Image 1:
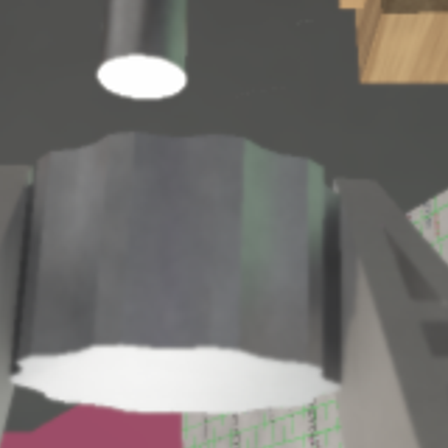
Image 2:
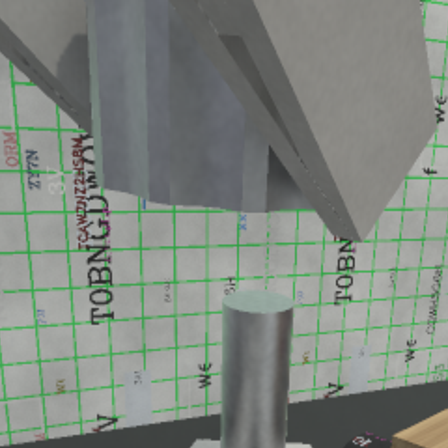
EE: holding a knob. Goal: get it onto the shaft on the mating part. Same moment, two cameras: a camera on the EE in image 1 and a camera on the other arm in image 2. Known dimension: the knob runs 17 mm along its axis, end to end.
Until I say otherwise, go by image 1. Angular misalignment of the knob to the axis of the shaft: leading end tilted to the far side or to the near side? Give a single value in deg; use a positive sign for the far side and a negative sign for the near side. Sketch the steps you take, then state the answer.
Leading end at [185, 194]
10 mm back along its center line: [179, 302]
If it were straight, that would be at [180, 302]
The difference has a component of 0.3 px to the far side
At about 3.17 px/mm, that's 0.3 / 3.17 = 0.1 mm
Its back end leans asin(0.1 / 10) = 1° that way, so its leading end points to the near side
So: -1

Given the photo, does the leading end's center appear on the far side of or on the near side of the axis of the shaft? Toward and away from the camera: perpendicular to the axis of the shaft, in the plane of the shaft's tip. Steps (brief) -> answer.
Image 1: leading end at [185, 194], shaft at [142, 78]
Image 2: leading end at [227, 183], shaft at [258, 301]
Let g be the gap along the axis, d the offset away from image 1's camera, and s the offset to the right in image 1
s ≈ 4.5 mm
In image 1 it looks 10.1 mm out along the axis: 0.89 g + 0.46 d - 0.01 s = 10.1
In image 2 it looks -3.7 mm across the axis (right is positive): 0.73 d - 0.69 s = -3.7
Solving: g = 11.8 mm, d = -0.8 mm
So: Near side
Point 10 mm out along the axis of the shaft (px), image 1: [136, 176]
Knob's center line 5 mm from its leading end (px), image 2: [229, 133]
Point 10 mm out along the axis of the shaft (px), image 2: [261, 209]
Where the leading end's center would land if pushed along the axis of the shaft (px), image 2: [226, 292]
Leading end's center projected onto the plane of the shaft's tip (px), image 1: [189, 76]

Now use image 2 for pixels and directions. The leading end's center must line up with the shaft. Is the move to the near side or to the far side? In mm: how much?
Near side, 2.7 mm

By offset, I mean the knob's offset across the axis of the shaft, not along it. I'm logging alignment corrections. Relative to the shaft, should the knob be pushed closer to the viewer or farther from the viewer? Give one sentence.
It should be pushed closer to the viewer.
